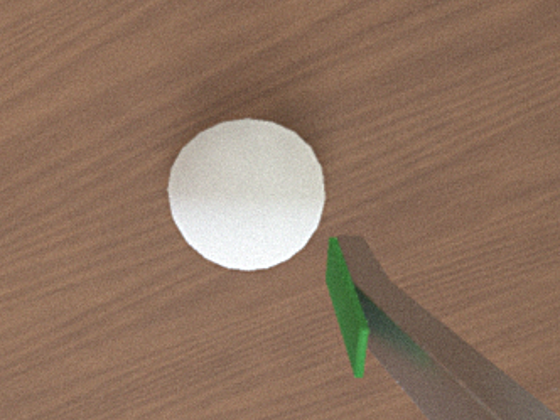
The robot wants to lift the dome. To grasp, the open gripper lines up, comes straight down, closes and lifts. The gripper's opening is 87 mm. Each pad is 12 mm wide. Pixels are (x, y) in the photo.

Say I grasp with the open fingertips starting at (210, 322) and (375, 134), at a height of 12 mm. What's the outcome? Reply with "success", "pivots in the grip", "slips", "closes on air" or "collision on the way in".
slips
